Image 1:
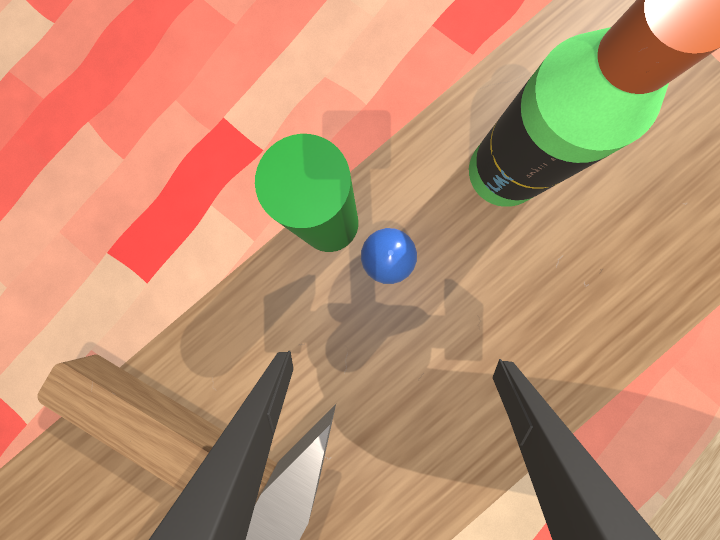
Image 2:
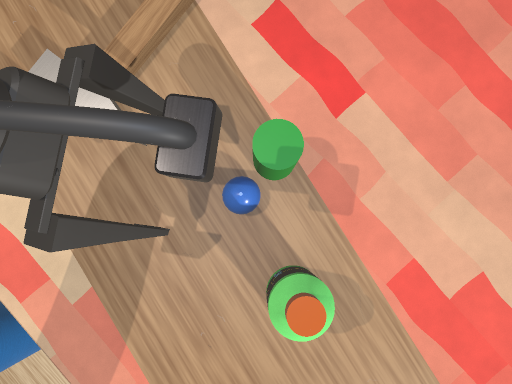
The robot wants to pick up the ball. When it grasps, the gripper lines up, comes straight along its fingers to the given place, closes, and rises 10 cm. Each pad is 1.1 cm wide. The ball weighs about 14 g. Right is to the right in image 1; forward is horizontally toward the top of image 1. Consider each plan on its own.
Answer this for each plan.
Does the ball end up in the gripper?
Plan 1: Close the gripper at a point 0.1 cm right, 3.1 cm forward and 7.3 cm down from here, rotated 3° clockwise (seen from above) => No.
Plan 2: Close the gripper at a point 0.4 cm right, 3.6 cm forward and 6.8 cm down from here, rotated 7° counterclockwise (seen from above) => No.
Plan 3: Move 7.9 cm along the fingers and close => Yes.
